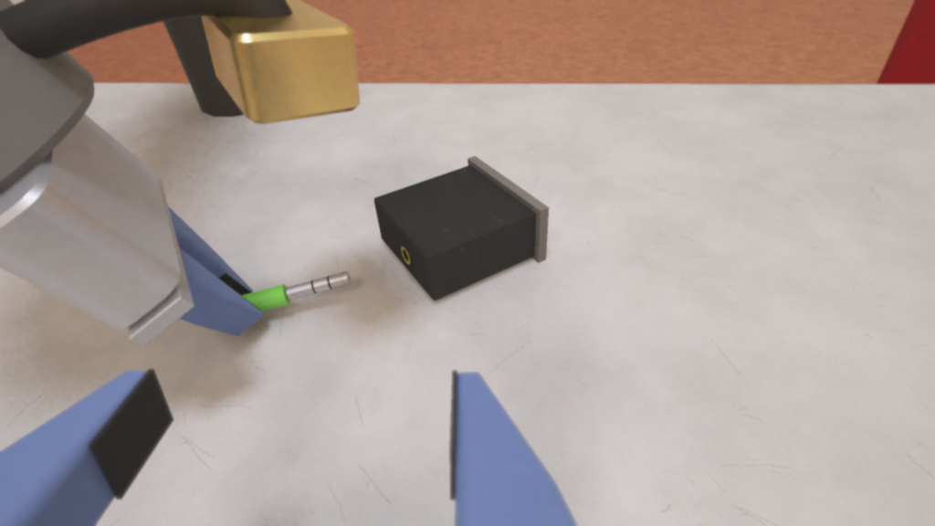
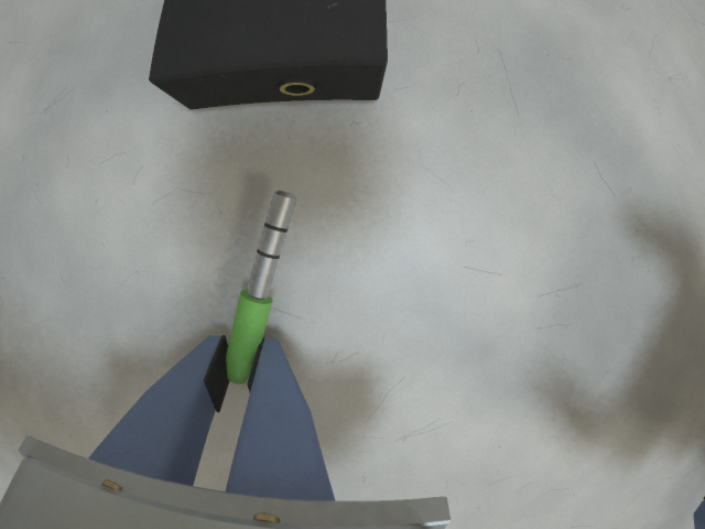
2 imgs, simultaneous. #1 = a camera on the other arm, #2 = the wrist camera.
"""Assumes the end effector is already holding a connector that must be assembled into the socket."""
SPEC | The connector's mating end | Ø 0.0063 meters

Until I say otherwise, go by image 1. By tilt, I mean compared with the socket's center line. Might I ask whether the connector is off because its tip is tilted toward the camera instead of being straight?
Yes

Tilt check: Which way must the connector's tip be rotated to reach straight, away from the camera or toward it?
The tip must be rotated 18° away from the camera.

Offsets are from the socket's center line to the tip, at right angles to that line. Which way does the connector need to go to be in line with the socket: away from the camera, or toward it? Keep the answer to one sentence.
It needs to go toward the camera.

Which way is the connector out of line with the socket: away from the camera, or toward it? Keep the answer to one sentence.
It is out of line away from the camera.

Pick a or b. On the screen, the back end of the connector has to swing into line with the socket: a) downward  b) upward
a

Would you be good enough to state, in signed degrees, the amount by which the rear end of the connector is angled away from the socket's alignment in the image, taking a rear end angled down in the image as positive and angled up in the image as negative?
-7°
